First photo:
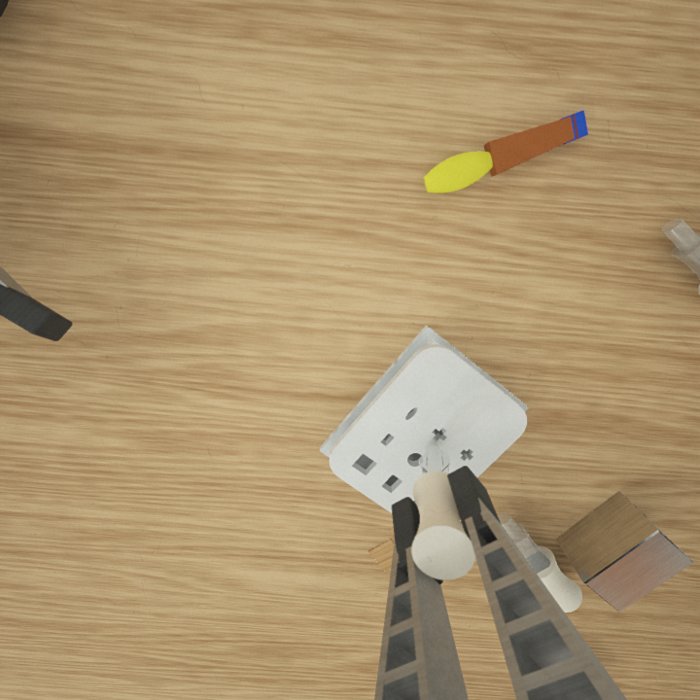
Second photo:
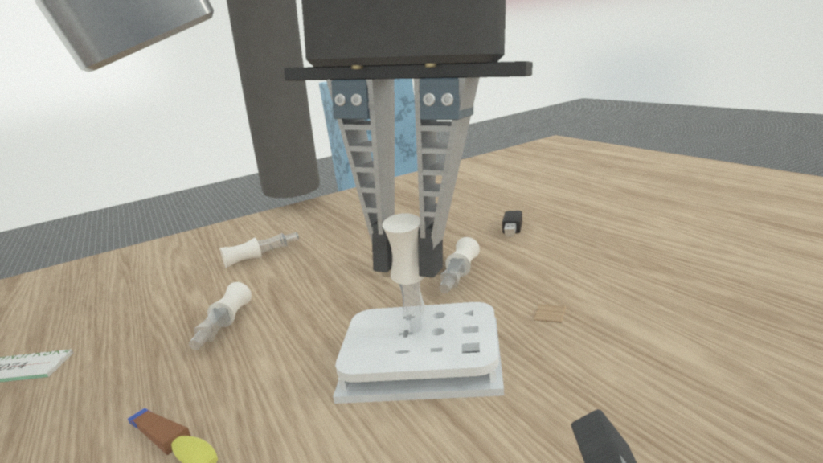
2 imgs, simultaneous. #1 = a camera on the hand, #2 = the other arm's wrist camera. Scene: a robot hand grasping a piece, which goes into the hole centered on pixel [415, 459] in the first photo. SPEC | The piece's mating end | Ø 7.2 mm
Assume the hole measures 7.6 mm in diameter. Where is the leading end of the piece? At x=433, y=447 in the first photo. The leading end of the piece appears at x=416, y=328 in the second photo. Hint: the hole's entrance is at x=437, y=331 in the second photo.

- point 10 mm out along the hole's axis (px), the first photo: x=418, y=472
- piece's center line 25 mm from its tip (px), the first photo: x=436, y=477
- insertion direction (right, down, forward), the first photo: [0.01, -0.28, 0.96]
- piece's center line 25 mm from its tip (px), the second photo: x=410, y=290
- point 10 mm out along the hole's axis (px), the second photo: x=435, y=315
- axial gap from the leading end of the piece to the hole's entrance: 2.7 mm
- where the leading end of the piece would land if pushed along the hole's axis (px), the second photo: x=416, y=332
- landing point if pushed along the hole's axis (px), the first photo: x=432, y=444
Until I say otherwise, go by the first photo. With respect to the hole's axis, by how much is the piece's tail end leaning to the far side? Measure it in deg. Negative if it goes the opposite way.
-7.2
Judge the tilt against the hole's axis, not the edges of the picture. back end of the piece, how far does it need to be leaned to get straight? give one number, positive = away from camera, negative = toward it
+7.2°
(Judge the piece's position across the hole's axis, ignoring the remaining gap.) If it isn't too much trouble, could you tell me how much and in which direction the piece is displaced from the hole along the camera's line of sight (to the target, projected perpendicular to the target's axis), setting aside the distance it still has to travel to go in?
5.9 mm toward the camera
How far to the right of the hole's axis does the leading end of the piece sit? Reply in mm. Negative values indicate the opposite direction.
9.8
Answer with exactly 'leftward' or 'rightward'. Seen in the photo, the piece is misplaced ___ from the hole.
rightward
